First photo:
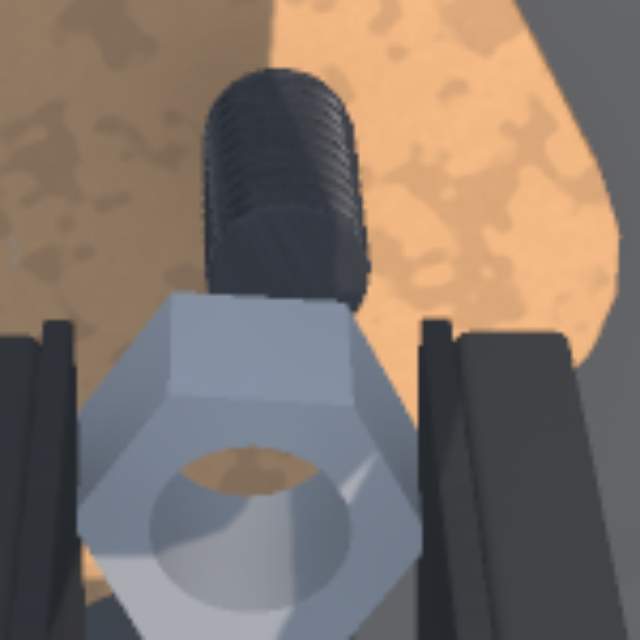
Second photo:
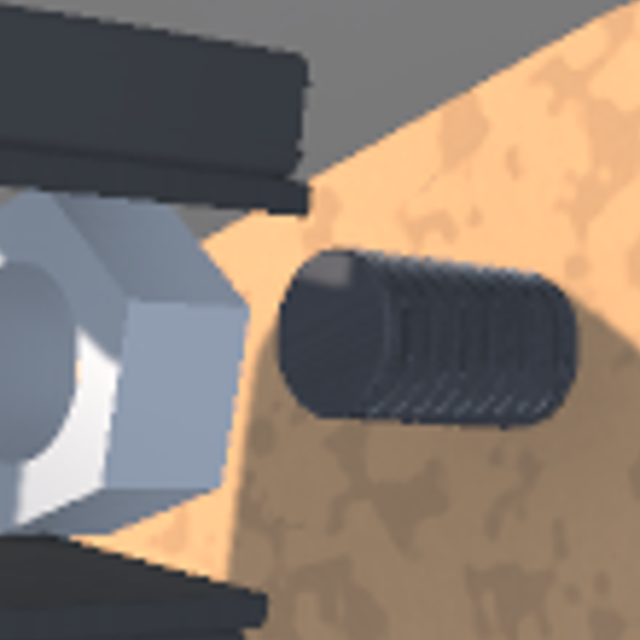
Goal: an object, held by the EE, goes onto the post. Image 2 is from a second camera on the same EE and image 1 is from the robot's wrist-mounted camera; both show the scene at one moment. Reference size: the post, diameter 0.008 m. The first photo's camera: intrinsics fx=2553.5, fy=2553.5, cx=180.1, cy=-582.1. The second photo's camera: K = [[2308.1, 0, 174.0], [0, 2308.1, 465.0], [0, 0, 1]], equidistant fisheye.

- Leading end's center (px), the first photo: (248, 417)
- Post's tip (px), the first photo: (288, 278)
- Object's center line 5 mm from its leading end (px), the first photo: (249, 499)
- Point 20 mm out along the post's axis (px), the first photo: (310, 568)
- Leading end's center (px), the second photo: (139, 366)
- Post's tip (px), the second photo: (328, 332)
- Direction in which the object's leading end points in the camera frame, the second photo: [0.74, 0.00, 0.68]
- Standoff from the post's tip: 1.1 cm
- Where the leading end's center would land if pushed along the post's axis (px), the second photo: (321, 379)
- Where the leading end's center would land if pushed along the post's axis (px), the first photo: (242, 277)
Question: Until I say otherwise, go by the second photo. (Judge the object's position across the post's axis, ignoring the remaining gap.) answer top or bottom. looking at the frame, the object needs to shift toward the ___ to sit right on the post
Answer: top
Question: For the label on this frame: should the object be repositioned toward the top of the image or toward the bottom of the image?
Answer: Top
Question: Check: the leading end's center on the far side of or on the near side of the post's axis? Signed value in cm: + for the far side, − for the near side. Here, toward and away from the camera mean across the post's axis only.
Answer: 0.0
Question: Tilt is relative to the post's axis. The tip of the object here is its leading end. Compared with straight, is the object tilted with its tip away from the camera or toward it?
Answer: It's tilted with its tip away from the camera.
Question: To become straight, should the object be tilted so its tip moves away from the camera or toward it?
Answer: It should be tilted so its tip moves toward the camera.
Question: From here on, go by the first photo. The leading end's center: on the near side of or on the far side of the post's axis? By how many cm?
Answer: 0.0 cm
